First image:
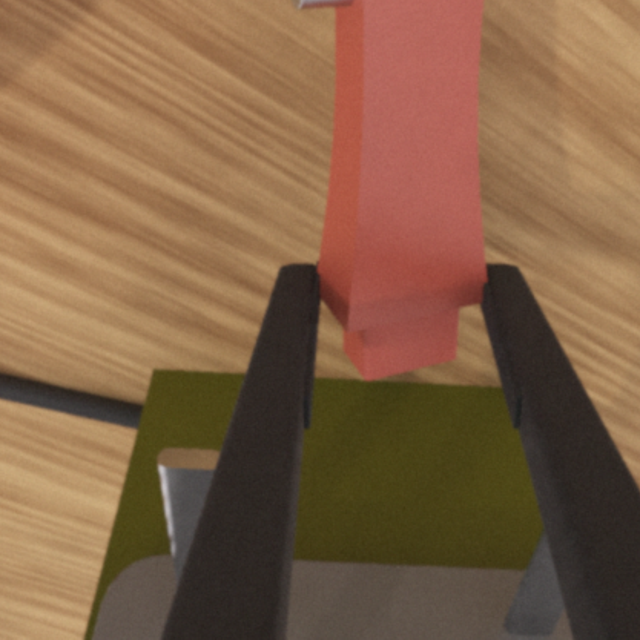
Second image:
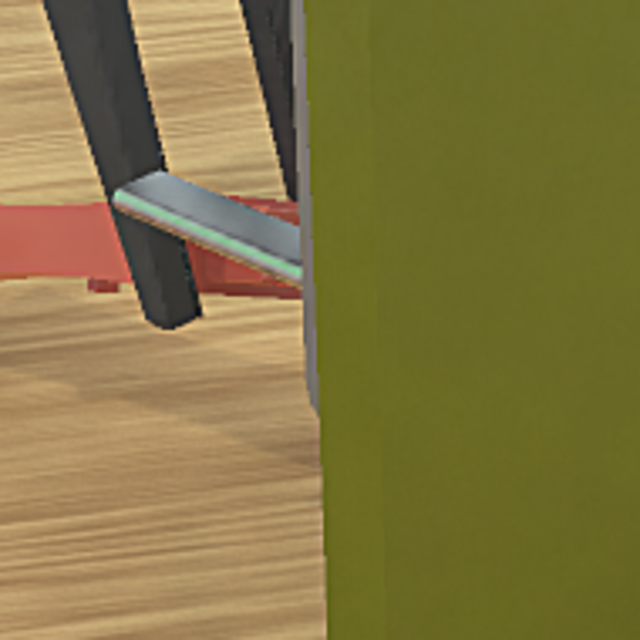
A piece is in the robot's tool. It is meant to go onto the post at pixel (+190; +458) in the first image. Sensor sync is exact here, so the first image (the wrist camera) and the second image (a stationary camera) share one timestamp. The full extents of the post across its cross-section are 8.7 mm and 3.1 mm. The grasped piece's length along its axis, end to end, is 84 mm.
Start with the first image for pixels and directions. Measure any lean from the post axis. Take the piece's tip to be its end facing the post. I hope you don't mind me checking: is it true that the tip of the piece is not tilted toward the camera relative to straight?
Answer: No
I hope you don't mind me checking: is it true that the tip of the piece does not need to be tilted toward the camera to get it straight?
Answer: Yes
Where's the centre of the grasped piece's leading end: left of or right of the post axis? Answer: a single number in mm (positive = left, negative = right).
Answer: -29.3
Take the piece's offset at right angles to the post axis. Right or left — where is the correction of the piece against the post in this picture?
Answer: Left
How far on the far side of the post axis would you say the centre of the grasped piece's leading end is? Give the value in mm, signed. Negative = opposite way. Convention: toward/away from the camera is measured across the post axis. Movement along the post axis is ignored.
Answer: 17.8
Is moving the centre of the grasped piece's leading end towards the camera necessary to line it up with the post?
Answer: yes
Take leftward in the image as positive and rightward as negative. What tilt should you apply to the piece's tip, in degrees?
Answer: 4°
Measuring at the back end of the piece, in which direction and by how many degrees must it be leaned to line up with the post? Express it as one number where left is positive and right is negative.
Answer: -4°
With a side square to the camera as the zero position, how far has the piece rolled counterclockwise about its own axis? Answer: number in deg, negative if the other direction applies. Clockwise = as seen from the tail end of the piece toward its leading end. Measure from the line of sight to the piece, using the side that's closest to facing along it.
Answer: 26
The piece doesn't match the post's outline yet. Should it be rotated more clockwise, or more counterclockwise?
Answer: It should be rotated more clockwise.
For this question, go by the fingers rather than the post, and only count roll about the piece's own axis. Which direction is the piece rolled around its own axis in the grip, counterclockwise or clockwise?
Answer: counterclockwise
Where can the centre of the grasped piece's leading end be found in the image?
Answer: (399, 354)
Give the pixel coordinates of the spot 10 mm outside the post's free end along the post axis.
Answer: (185, 413)
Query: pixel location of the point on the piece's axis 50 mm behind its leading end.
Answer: (407, 22)
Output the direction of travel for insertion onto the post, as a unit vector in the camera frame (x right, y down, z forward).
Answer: [-0.07, 0.76, 0.64]
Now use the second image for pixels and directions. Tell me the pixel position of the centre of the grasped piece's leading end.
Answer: (306, 248)
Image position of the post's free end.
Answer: (140, 190)
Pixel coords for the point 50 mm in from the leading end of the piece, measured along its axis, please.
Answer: (51, 241)
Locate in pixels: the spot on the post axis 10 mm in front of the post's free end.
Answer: (86, 167)
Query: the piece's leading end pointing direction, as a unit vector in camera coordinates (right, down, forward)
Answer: [0.64, -0.04, -0.77]
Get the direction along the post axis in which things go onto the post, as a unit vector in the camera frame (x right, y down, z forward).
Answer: [0.63, 0.23, -0.74]
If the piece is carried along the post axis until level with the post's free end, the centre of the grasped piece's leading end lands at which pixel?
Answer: (317, 253)
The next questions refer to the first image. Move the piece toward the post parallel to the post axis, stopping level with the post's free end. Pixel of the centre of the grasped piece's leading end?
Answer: (397, 363)
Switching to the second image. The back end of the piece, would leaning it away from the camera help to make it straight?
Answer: No
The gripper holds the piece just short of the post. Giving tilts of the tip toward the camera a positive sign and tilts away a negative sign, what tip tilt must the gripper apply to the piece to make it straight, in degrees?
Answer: -6°
